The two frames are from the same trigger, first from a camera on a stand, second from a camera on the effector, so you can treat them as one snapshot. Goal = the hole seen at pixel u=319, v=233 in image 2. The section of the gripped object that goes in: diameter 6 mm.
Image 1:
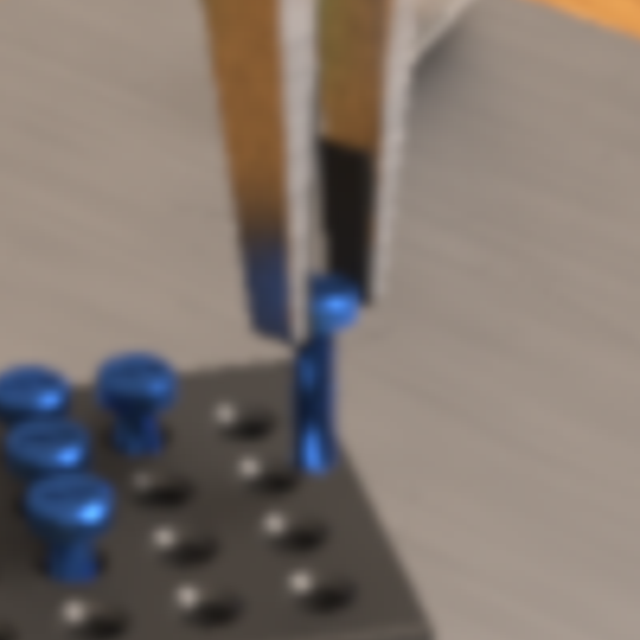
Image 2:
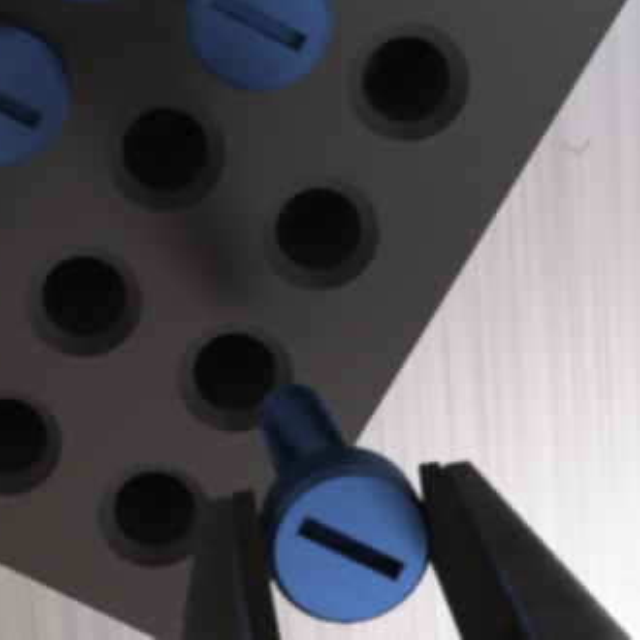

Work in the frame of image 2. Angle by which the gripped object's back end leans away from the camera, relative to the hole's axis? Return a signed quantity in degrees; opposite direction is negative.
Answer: -3
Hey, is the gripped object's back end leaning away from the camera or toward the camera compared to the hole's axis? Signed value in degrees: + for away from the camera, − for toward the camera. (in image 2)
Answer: -3
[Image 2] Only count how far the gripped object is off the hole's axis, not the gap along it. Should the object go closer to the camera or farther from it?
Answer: Closer
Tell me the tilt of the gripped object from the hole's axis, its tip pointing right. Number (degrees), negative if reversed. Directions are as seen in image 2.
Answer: -5
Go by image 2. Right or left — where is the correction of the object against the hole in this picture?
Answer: Right
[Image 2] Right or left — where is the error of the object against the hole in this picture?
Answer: Left
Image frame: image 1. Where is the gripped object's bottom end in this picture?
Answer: (313, 462)
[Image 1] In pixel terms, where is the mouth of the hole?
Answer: (267, 477)
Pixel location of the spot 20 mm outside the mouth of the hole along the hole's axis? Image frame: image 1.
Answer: (266, 348)
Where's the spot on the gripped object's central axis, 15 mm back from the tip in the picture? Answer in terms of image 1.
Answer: (314, 359)
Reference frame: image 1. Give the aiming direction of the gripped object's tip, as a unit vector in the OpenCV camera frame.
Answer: [0.00, 0.95, 0.31]
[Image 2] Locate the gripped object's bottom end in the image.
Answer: (292, 415)
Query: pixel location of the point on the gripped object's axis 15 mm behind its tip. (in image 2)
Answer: (324, 488)
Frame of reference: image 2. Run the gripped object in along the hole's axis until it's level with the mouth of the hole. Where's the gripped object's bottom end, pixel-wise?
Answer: (283, 372)
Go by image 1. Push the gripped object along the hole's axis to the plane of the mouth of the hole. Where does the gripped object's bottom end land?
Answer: (313, 520)
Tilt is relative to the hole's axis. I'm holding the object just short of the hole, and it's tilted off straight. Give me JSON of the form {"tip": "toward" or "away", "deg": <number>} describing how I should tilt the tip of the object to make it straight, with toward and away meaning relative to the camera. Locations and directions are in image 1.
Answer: {"tip": "away", "deg": 6}
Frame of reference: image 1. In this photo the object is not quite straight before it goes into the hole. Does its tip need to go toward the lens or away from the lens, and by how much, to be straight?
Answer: Away from the lens, 6°
